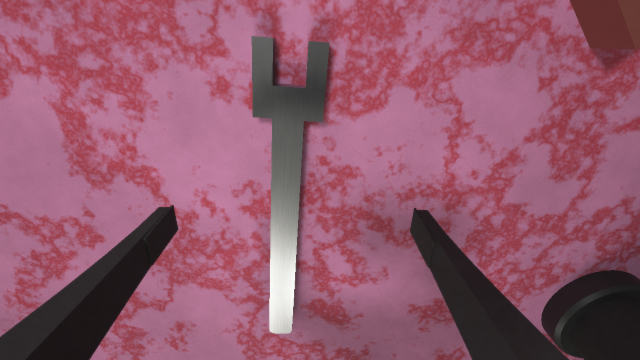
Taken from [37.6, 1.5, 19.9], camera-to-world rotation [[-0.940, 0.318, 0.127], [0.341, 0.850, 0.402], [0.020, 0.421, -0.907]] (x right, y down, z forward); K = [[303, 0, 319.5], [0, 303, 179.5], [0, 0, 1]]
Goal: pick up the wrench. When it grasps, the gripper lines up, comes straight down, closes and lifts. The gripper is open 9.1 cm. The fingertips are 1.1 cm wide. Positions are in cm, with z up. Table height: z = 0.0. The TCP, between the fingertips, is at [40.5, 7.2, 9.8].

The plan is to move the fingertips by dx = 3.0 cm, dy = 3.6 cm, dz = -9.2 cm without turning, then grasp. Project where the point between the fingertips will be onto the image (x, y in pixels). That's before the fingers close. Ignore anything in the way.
[281, 202]

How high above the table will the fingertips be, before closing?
0.6 cm

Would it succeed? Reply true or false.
true

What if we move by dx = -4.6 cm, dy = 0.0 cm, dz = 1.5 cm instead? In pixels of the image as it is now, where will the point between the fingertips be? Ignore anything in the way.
[423, 200]

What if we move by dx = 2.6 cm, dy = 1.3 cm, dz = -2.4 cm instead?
[258, 229]

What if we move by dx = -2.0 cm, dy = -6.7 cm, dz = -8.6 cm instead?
[291, 26]

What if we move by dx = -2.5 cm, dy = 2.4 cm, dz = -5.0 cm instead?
[357, 192]

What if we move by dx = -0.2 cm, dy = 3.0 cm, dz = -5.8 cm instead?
[323, 206]

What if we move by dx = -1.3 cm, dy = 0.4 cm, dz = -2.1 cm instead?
[328, 191]

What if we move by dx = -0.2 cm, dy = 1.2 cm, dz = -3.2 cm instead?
[312, 201]

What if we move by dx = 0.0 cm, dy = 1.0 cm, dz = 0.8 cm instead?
[304, 251]
